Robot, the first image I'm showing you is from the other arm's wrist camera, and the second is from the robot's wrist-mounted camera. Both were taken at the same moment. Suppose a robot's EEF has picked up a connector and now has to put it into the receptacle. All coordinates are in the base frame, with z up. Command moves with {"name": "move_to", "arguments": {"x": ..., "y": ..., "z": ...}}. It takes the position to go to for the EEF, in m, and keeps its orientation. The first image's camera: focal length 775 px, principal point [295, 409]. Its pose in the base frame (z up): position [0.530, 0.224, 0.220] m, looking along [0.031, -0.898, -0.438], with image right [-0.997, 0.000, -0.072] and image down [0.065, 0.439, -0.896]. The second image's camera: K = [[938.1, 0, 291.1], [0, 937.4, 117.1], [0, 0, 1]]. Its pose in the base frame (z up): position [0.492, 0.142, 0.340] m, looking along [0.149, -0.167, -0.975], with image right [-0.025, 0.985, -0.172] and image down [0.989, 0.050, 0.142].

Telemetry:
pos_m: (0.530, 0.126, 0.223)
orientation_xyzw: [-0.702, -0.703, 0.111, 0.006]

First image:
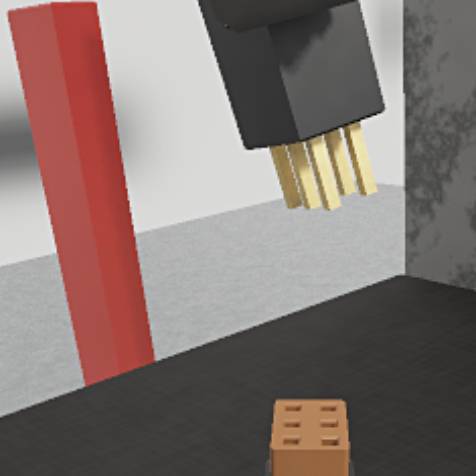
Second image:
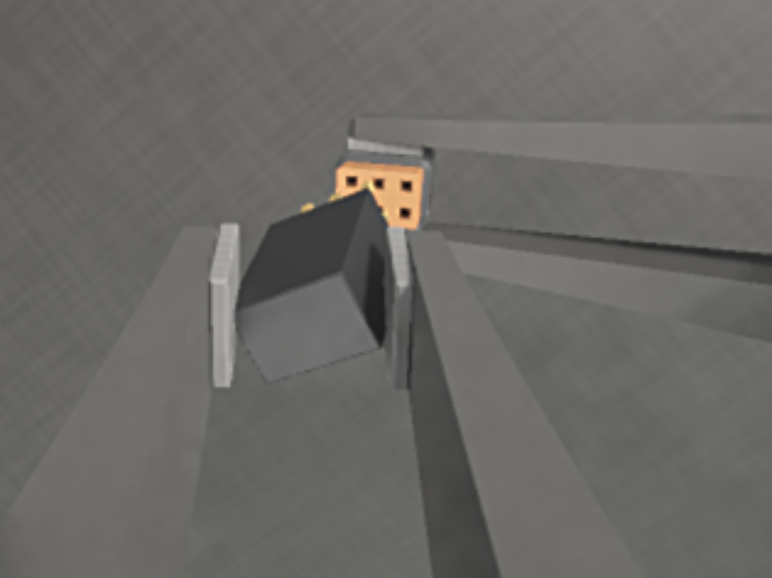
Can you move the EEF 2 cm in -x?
{"name": "move_to", "arguments": {"x": 0.510, "y": 0.126, "z": 0.223}}
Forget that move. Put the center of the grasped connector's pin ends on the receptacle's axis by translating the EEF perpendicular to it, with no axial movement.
{"name": "move_to", "arguments": {"x": 0.532, "y": 0.128, "z": 0.223}}
